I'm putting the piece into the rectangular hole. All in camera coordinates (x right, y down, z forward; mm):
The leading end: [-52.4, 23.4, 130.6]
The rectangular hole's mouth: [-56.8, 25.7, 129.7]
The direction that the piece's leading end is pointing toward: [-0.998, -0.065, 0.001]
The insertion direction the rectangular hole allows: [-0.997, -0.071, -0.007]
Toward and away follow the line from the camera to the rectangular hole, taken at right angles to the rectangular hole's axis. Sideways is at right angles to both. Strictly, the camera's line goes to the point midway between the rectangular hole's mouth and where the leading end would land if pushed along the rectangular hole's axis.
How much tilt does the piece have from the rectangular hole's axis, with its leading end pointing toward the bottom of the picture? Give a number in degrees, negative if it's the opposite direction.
0

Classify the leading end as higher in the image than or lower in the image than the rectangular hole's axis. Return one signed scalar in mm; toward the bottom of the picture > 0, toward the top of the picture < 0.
-3

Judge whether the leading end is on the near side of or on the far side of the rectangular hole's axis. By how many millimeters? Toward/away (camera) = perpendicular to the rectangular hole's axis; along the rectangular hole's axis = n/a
0 mm
